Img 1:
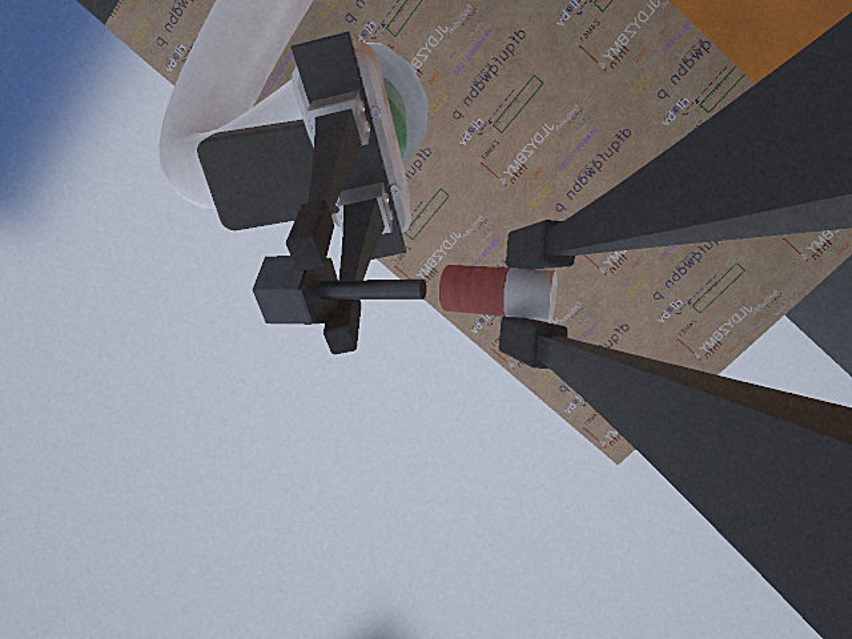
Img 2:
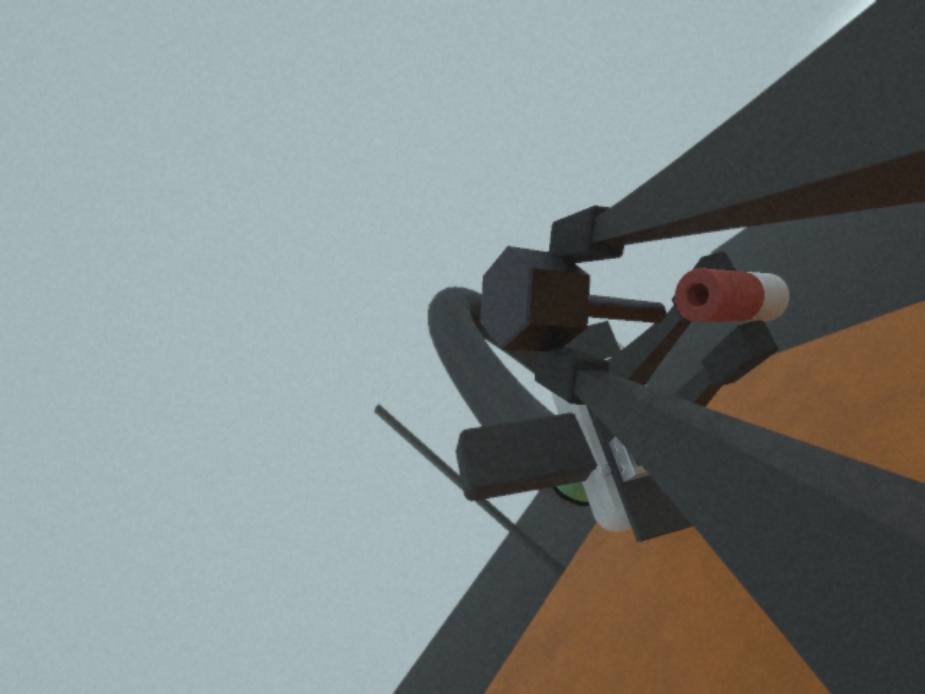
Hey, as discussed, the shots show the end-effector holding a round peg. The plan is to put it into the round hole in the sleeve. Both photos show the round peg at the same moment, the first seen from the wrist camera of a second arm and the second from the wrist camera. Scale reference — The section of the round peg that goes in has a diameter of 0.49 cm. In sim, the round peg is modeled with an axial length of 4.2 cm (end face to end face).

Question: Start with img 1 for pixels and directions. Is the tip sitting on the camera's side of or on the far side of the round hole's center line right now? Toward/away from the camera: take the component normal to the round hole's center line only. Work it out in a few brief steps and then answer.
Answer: Img 1: tip at (423, 289), round hole at (446, 287)
Img 2: tip at (657, 312), round hole at (696, 295)
Let g be the gap along the axis, d the offset away from img 1's camera, and s the offset downward in img 1
s ≈ 0.7 mm
In img 1 it looks 5.5 mm out along the axis: 0.95 g - 0.32 d = 5.5
In img 2 it looks 4.4 mm across the axis (down is positive): -0.57 d - 0.82 s = 4.4
Solving: g = 2.9 mm, d = -8.7 mm
Answer: Camera's side

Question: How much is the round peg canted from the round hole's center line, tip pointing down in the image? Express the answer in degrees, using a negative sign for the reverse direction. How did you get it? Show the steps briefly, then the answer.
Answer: Tip at (423, 289)
30 mm back along its center line: (315, 290)
If it were straight, that would be at (316, 281)
The difference has a component of 8.9 px down in the image
At about 3.83 px/mm, that's 8.9 / 3.83 = 2.3 mm
Its tail end leans asin(2.3 / 30) = 4° that way, so its tip points up in the image
Answer: -4

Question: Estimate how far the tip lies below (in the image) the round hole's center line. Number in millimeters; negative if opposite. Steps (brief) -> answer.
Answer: Tip at (423, 289), round hole at (446, 287)
Gap along the axis ≈ 2.9 mm
Pushed straight in, it lands at (434, 289)
Its miss has a component of 3.0 px down in the image
Scale that way ≈ 4.07 px/mm
Offset = 3.0 / 4.07 = 0.7 mm
Answer: +0.7
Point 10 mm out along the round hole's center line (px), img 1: (410, 285)
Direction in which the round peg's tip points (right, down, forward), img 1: [0.94, 0.01, -0.35]
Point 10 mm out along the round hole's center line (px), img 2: (666, 293)
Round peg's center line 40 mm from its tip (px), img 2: (513, 298)
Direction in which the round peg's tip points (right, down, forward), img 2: [0.88, 0.04, 0.47]
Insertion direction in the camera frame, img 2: [0.86, -0.03, 0.51]
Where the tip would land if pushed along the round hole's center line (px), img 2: (665, 312)
